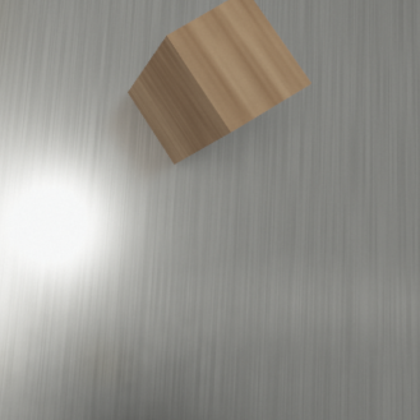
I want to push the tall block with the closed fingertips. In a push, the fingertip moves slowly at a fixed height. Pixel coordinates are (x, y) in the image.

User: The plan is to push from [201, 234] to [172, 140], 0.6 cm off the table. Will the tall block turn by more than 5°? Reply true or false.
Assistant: true
